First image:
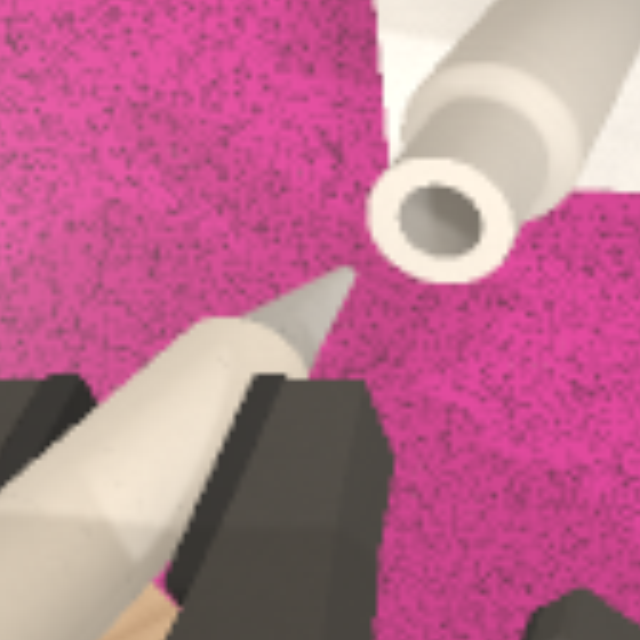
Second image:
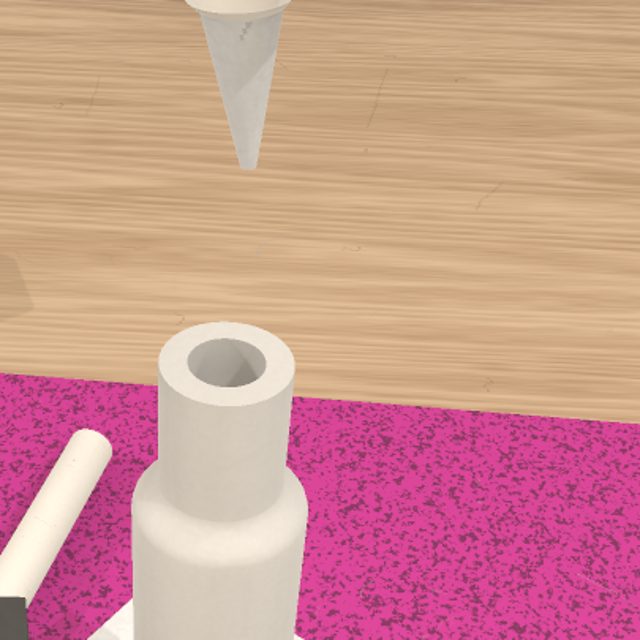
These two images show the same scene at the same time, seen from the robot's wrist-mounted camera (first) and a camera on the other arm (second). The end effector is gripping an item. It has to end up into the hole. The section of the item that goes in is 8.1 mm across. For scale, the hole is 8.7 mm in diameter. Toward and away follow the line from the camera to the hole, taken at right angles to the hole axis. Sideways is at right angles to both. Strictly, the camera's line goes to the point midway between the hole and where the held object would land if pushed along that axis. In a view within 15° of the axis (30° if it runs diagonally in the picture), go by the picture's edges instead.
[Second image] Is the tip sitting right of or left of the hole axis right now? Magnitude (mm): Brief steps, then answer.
Tip at (248, 166), hole at (226, 362)
Gap along the axis ≈ 21.3 mm
Pushed straight in, it lands at (238, 335)
Its miss has a component of 10.6 px right
Scale that way ≈ 8.96 px/mm
Offset = 10.6 / 8.96 = 1.2 mm
=> 1.2 mm right
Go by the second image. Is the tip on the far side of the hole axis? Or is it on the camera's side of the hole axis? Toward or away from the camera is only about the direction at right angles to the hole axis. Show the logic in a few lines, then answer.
The second image: tip at (248, 166), hole at (226, 362)
The first image: tip at (346, 274), hole at (440, 222)
Let g be the gap along the axis, d the offset away from the second image's camera, and s the offset to the right in the second image
s ≈ 1.2 mm
In the second image it looks 20.0 mm out along the axis: 0.79 g + 0.61 d = 20.0
In the first image it looks -4.2 mm across the axis (right is positive): -0.92 d + 0.4 s = -4.2
Solving: g = 21.4 mm, d = 5.1 mm
=> Far side
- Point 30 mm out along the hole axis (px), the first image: (340, 372)
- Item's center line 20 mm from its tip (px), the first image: (224, 393)
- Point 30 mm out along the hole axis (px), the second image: (239, 110)
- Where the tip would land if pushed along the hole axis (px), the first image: (418, 179)
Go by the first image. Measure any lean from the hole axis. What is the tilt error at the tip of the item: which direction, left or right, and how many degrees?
Right, 5°
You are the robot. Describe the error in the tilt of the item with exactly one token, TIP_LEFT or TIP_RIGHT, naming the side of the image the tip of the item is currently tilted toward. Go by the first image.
TIP_RIGHT
